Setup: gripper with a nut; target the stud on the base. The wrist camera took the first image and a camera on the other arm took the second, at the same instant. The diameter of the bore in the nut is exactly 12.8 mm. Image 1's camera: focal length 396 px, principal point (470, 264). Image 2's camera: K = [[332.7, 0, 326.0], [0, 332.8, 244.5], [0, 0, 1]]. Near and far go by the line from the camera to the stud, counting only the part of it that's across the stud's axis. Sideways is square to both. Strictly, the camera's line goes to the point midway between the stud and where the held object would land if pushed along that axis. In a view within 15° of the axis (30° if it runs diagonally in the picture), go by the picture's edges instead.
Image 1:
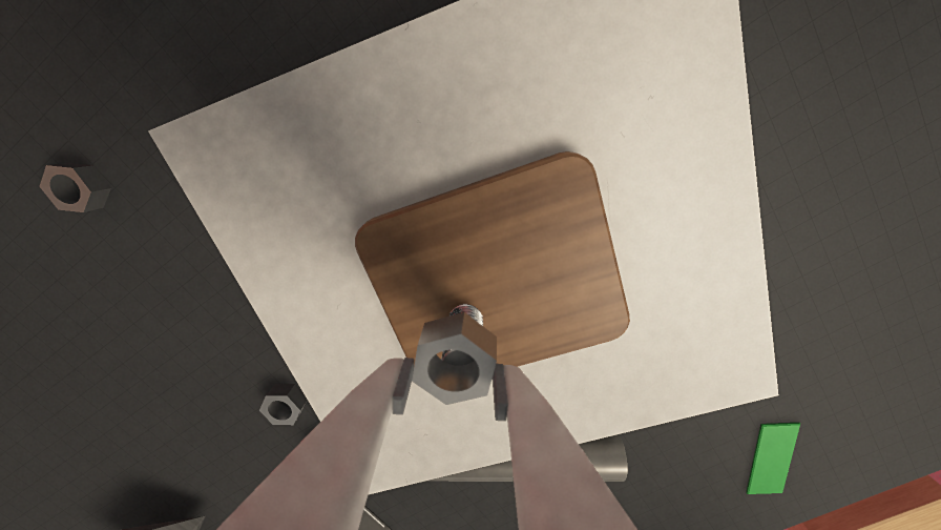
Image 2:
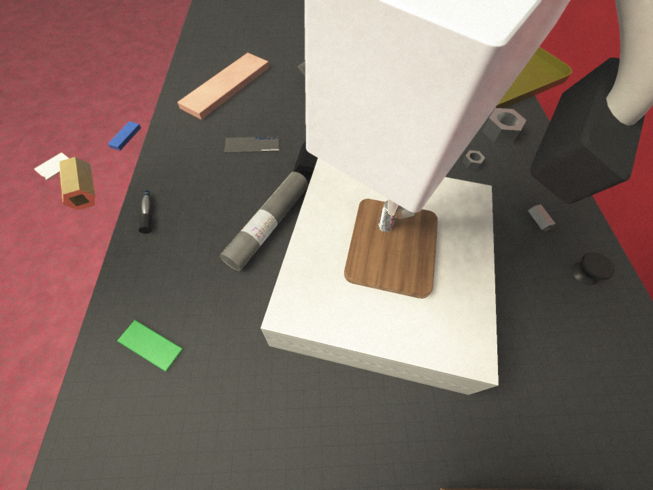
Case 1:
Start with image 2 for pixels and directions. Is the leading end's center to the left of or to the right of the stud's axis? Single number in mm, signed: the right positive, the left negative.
7.1
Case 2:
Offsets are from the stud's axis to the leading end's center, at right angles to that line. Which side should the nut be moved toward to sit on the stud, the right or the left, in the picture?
left
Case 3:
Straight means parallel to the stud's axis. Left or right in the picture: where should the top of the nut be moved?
Right
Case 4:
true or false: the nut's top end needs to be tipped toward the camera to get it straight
true
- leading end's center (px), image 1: (457, 346)
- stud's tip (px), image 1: (461, 366)
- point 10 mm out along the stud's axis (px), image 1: (460, 389)
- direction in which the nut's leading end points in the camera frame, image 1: [0.06, -0.41, 0.91]
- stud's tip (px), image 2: (391, 205)
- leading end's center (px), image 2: (401, 208)
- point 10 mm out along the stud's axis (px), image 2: (394, 197)
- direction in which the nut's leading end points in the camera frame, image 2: [0.01, 0.57, 0.82]
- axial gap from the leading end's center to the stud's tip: 0.9 mm
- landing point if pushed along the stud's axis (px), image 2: (401, 208)
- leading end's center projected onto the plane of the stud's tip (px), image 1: (457, 344)
